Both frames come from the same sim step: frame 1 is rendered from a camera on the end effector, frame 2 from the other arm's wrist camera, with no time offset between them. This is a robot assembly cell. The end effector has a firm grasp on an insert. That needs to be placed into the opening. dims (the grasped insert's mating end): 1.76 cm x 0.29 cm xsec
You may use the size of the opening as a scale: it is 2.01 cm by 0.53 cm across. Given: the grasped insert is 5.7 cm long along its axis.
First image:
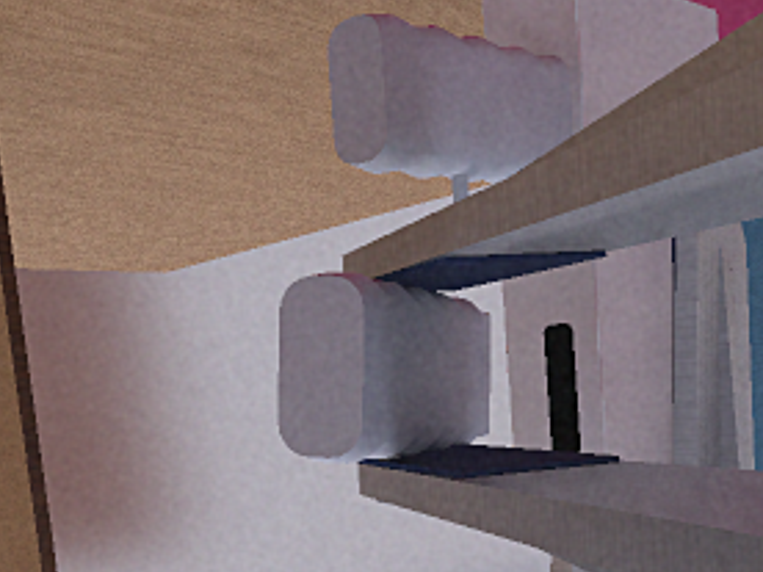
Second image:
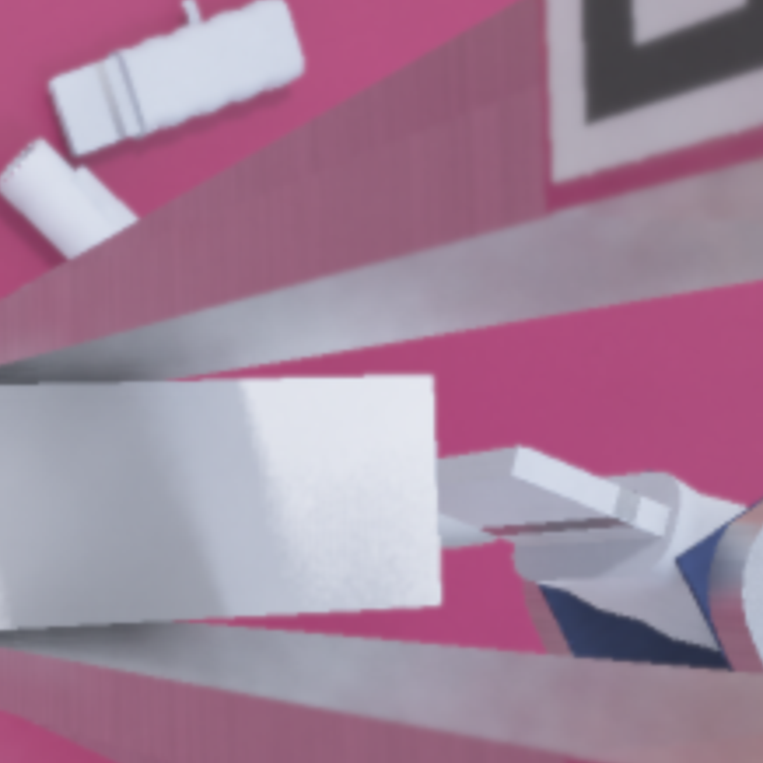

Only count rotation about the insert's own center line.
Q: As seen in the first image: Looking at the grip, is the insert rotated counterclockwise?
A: No
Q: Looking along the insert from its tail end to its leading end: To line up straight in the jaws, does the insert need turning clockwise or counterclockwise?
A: Counterclockwise
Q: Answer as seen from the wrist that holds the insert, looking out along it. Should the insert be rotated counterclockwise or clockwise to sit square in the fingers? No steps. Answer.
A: Counterclockwise
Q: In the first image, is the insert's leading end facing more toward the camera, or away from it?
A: Away
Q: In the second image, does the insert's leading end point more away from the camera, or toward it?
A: Toward
